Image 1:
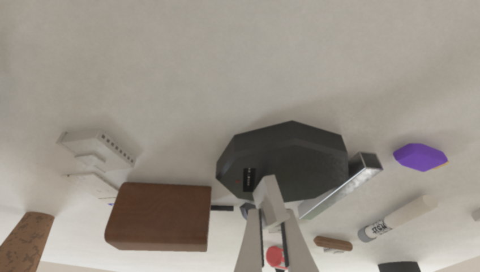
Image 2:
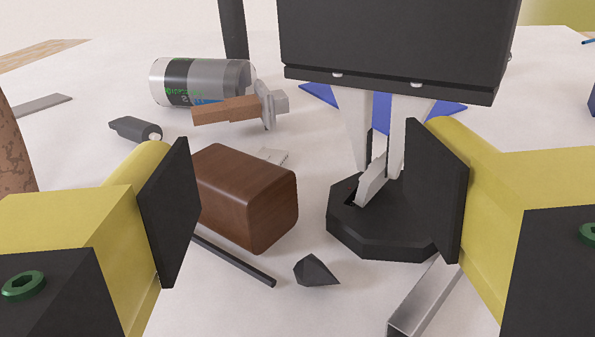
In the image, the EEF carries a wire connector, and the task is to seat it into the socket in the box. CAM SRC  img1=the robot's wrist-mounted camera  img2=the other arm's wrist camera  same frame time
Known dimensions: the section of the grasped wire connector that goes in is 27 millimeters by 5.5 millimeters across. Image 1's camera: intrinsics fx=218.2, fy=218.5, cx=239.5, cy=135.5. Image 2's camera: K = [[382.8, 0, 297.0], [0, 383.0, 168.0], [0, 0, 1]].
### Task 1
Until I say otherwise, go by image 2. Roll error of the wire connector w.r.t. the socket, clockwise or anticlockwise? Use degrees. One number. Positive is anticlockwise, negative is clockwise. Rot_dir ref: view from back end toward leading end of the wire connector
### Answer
-7

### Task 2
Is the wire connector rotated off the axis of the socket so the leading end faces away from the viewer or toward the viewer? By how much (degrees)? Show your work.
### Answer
If it were straight, the wire connector would be seen about 55° from end-on
It's seen about 43° from end-on
Its back end leans 55 - 43 = 12° toward the viewer, so its leading end points away from the viewer
=> 12 degrees away

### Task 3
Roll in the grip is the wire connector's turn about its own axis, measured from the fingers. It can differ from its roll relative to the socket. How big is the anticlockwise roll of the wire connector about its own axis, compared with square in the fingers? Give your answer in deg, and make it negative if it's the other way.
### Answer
-9

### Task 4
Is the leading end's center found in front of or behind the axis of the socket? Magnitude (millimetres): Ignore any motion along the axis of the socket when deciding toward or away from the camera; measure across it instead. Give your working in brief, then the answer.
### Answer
Image 2: leading end at (371,190), socket at (359,191)
Image 1: leading end at (262,184), socket at (248,181)
Let g be the gap along the axis, d the offset away from image 2's camera, and s the offset to the right in image 2
s ≈ 6.5 mm
In image 2 it looks 0.8 mm out along the axis: 0.82 g + 0.58 d - 0.01 s = 0.8
In image 1 it looks 1.8 mm out along the axis: 0.9 g - 0.41 d - 0.14 s = 1.8
Solving: g = 2.2 mm, d = -1.7 mm
=> 1.7 mm in front

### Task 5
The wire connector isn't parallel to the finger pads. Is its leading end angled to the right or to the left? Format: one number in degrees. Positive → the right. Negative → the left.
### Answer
-13

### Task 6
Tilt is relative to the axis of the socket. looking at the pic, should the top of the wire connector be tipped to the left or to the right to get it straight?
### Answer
left

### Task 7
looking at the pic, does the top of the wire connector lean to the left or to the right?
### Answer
right
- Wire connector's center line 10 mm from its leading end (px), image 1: (268,204)
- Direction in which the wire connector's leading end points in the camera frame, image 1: [-0.23, -0.85, 0.47]
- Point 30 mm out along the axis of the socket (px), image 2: (360,141)
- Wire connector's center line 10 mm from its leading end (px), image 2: (375,177)
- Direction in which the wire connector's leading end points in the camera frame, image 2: [-0.07, 0.69, 0.72]
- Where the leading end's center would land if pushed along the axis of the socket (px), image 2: (371,194)
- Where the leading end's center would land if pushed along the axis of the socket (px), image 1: (262,180)
